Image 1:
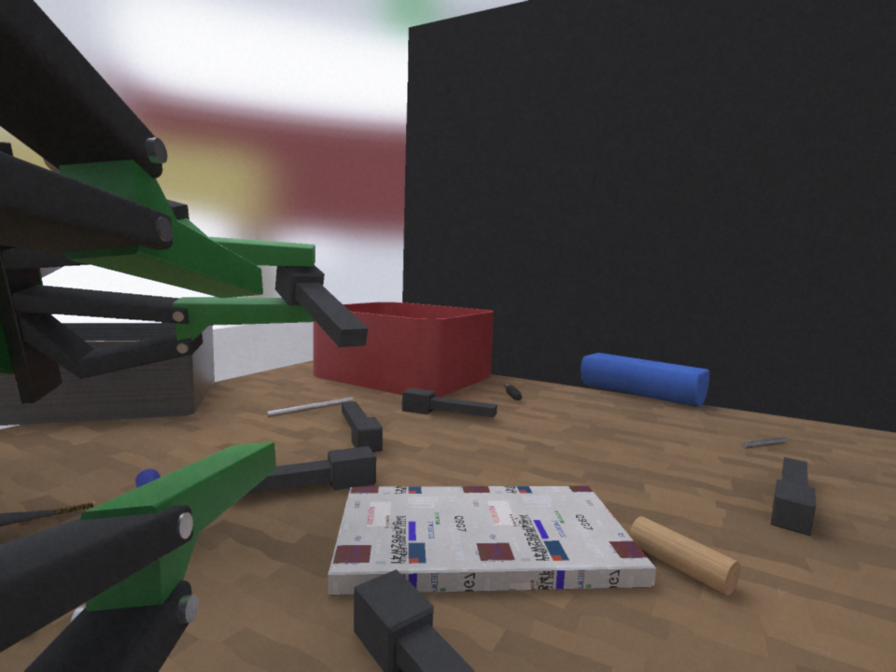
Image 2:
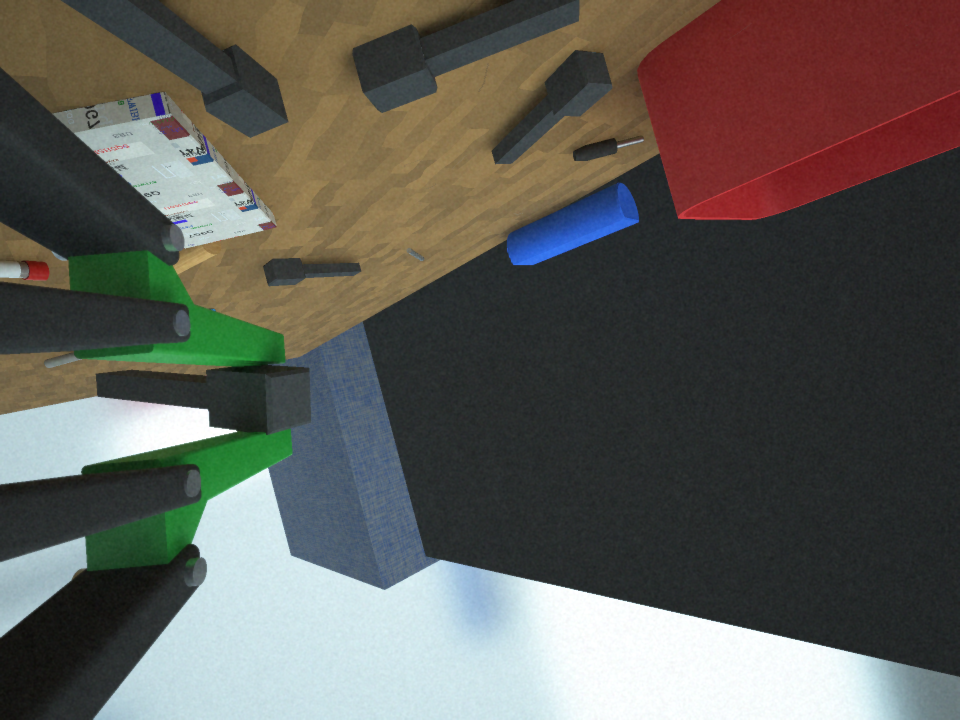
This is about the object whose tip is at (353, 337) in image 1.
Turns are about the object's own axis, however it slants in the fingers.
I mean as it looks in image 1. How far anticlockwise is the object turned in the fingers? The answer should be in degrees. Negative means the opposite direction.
-5
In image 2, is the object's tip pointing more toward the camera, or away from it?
Away
